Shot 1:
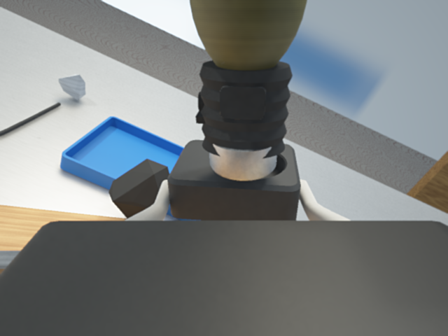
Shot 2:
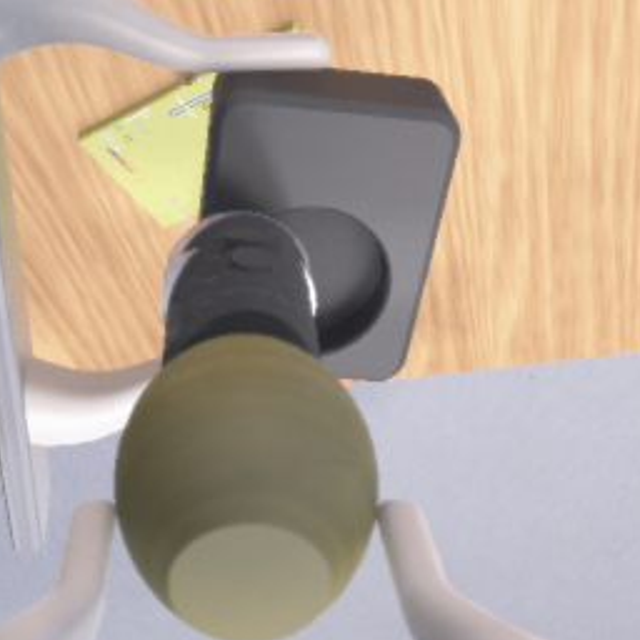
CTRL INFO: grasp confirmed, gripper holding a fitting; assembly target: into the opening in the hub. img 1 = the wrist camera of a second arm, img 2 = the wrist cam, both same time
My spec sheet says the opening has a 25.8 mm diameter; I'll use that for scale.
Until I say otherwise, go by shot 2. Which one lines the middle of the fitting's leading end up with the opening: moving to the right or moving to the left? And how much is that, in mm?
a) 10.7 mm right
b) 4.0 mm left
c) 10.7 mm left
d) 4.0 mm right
a
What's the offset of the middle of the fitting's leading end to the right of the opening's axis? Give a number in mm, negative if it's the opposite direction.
-10.7
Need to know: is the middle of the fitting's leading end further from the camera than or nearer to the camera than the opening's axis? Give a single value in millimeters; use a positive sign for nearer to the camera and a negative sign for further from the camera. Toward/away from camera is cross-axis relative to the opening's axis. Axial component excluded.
+5.4
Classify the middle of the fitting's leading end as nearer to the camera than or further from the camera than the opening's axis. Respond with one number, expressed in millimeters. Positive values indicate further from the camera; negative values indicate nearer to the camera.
-5.4
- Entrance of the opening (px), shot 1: (251, 161)
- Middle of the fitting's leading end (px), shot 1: (242, 164)
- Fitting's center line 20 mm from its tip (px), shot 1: (244, 107)
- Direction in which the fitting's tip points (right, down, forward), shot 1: [0.00, 0.87, 0.49]
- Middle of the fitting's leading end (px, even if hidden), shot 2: (237, 277)
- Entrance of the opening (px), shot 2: (307, 286)
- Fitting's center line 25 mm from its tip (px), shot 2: (240, 362)
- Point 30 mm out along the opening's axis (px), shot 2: (322, 388)
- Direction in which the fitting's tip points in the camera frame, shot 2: [0.01, -0.61, 0.79]
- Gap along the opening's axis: 4.7 mm
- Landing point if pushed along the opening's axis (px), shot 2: (236, 263)
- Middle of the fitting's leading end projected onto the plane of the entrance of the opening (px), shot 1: (242, 176)
